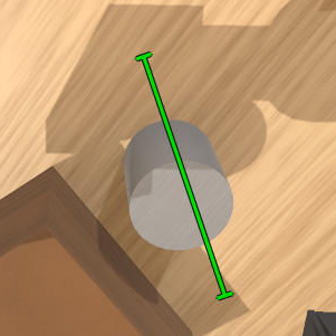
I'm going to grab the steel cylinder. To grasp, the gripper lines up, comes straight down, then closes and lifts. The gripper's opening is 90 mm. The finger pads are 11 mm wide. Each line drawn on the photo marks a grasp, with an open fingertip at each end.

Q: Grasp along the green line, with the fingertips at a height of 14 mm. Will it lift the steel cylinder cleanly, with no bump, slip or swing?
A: Yes
